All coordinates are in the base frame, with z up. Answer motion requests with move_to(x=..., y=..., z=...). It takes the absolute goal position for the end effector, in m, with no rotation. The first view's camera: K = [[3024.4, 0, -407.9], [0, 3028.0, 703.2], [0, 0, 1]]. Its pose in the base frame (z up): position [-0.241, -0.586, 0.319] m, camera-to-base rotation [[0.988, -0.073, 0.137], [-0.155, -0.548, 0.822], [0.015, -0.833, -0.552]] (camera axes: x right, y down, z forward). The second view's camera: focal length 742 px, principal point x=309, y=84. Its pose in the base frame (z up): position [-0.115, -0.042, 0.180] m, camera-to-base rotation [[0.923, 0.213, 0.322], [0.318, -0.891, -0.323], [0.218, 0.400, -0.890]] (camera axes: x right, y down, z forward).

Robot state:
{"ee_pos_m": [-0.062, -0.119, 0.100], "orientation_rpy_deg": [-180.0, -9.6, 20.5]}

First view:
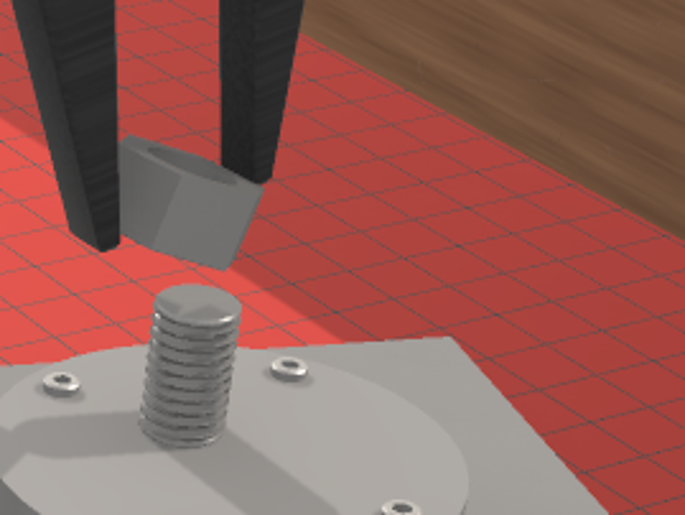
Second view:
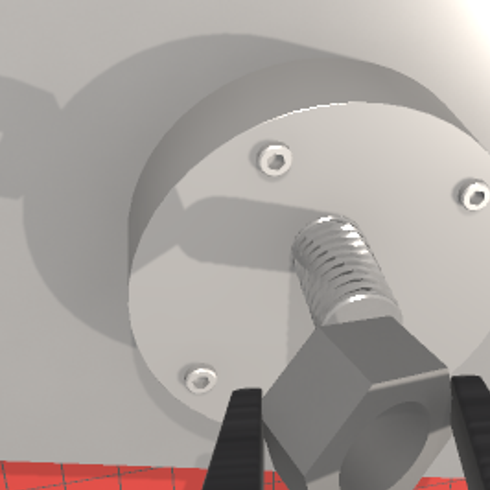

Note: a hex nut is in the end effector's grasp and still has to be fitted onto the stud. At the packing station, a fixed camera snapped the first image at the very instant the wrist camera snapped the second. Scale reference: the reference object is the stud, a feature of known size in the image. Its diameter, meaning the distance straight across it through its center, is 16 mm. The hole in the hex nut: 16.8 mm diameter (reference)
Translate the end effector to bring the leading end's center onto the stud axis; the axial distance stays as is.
move_to(x=-0.053, y=-0.118, z=0.100)

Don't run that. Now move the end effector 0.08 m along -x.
move_to(x=-0.142, y=-0.119, z=0.100)
